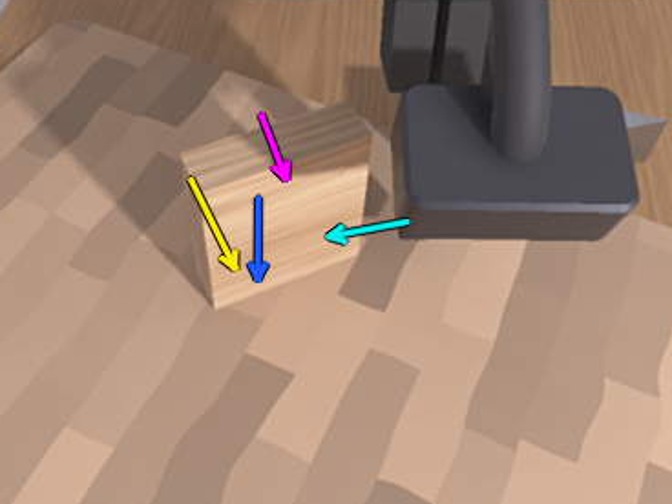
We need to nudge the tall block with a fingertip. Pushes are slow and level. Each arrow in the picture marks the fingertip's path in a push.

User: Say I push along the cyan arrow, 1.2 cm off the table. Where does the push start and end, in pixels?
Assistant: From [407, 221] to [328, 236]

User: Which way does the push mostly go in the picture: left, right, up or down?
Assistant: left

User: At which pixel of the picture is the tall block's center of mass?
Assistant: [278, 209]

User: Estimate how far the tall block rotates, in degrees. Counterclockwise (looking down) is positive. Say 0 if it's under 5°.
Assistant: 0
